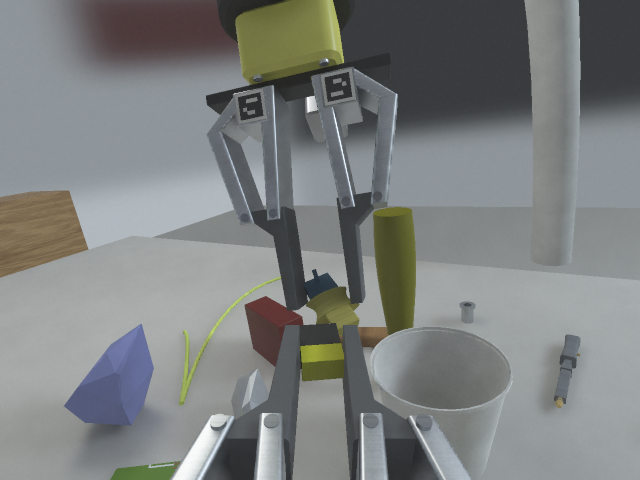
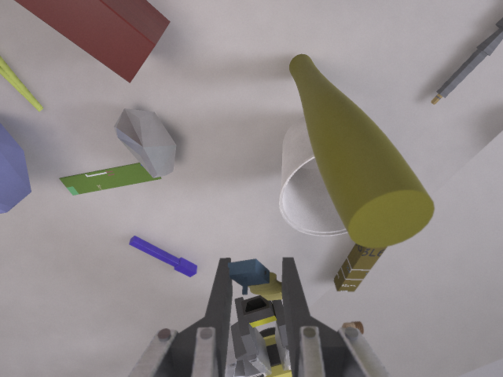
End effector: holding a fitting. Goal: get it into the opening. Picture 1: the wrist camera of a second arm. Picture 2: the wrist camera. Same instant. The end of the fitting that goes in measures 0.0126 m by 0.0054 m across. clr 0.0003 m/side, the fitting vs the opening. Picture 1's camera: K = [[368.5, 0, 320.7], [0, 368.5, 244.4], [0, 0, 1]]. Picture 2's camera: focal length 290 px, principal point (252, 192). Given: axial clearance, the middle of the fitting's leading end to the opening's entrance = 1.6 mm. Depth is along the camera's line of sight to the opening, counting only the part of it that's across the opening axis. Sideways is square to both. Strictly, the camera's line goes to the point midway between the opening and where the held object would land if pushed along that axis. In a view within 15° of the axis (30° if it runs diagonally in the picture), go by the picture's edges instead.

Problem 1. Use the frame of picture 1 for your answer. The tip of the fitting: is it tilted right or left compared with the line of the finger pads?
Right
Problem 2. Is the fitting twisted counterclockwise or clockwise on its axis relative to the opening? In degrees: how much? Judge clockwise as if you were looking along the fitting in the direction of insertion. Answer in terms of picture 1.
Clockwise, 16°
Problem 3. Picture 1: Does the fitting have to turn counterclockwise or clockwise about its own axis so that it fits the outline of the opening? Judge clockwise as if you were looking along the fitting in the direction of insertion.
Counterclockwise
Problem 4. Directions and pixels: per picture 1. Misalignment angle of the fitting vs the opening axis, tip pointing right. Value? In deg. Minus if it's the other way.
13
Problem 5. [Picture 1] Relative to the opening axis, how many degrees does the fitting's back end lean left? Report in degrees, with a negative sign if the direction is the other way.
13
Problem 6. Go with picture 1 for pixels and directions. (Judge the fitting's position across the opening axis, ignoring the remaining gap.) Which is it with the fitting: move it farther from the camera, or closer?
Move it closer to the camera, 3.4 mm.
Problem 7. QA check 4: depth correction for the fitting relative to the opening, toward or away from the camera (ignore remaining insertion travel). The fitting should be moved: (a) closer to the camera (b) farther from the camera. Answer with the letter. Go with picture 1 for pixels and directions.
a
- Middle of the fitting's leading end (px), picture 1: (348, 329)
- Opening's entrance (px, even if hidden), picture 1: (317, 332)
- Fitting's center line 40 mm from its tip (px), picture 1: (319, 287)
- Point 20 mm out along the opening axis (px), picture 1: (313, 307)
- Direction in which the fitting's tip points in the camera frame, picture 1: [0.33, 0.37, -0.87]
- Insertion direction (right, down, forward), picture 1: [0.11, 0.40, -0.91]
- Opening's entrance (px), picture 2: (255, 304)
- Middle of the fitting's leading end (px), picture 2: (277, 295)
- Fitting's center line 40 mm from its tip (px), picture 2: (246, 271)
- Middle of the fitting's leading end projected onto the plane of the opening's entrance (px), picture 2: (278, 296)
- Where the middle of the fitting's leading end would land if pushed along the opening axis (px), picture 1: (349, 331)
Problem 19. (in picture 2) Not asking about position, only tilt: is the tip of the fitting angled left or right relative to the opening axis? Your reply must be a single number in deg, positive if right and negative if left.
12
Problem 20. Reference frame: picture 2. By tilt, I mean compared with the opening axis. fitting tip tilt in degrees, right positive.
12
